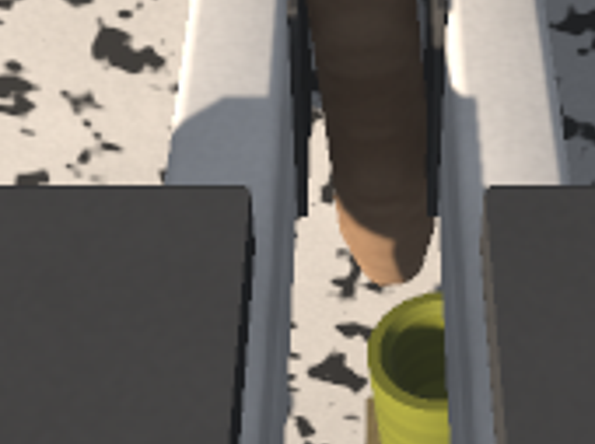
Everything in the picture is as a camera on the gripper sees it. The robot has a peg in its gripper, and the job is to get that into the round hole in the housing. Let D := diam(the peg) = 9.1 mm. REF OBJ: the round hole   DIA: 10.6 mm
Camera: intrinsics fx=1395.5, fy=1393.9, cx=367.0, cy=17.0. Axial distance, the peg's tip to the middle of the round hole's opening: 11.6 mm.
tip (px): [392, 262]
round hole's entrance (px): [442, 348]
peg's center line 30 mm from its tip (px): [362, 6]
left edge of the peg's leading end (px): [361, 266]
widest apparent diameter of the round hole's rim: 106 px
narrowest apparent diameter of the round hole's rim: 83 px
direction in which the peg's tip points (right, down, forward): [0.09, 0.81, 0.57]
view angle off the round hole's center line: 40 degrees
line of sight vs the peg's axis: 45 degrees
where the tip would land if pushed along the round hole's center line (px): [403, 342]
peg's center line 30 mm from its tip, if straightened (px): [357, 12]

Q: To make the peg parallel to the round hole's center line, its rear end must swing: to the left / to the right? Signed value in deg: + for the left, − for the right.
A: +1

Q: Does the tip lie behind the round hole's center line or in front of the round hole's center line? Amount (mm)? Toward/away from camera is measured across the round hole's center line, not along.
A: behind, 1.4 mm

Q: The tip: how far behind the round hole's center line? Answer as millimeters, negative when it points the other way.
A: +1.4

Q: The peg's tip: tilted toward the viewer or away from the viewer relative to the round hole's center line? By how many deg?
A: toward, 1 degree

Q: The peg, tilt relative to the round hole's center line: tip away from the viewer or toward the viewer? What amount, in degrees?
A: toward, 1 degree

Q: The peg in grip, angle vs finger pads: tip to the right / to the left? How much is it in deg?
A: right, 5 degrees
